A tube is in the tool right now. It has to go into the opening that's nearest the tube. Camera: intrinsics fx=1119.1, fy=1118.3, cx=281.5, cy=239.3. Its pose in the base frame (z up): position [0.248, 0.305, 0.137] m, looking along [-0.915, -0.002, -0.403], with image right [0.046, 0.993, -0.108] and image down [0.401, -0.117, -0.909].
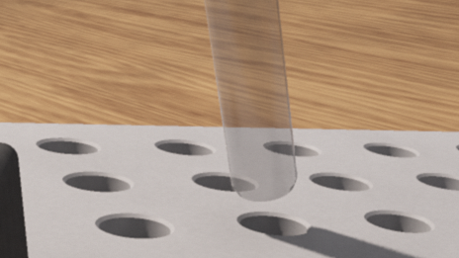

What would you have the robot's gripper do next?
Tilt the tube's tail end 12° right and 18° to the far side, pivoting on its tip. Move the tube 2 mm right and 2 mm to the far side. Then push it straight in.
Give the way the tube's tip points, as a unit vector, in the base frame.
[-0.20, 0.00, -0.98]
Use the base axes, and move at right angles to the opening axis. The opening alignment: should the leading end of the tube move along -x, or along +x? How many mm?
-x, 2 mm
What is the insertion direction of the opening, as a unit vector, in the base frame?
[0.08, -0.23, -0.97]
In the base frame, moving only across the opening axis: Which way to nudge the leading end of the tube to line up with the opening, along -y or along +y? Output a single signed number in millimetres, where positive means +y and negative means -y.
2
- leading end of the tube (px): (265, 185)
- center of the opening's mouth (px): (274, 223)
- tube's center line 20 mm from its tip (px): (246, 40)
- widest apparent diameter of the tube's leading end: 59 px
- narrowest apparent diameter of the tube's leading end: 32 px
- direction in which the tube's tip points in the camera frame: [0.10, 0.81, 0.58]
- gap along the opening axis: 6 mm
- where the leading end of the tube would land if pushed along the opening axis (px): (260, 227)
